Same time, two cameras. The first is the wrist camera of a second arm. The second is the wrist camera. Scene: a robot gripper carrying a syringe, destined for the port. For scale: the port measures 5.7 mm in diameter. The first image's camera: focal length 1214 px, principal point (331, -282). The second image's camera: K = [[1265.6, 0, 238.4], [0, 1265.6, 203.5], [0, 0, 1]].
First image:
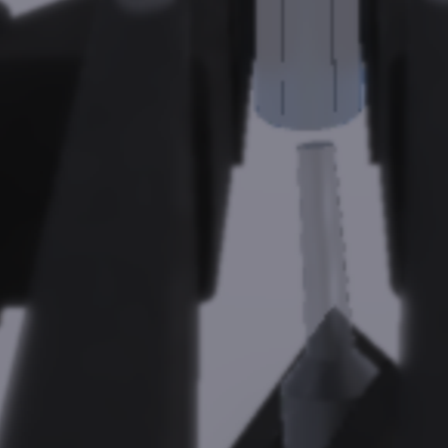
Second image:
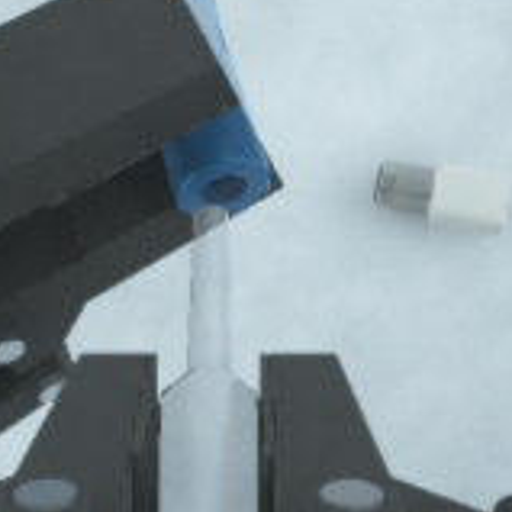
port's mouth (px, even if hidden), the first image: (309, 109)
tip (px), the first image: (315, 144)
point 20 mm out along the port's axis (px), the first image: (311, 286)
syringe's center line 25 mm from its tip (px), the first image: (333, 396)
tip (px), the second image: (211, 214)
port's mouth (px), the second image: (224, 190)
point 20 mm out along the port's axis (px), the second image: (270, 334)
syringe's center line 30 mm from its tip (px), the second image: (207, 456)
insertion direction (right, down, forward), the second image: [-0.26, -0.80, 0.55]
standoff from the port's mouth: 3.0 mm
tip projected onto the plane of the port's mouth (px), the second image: (205, 194)
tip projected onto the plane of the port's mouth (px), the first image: (315, 118)
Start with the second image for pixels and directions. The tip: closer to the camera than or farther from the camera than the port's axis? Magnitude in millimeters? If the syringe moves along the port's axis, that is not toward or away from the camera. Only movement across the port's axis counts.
closer, 0.4 mm
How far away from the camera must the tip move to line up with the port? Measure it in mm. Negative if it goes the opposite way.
0.4
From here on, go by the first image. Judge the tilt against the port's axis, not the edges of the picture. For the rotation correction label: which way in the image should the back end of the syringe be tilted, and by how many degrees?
Left, 3.2°
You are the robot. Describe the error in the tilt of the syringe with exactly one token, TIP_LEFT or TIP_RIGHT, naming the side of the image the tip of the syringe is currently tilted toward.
TIP_LEFT
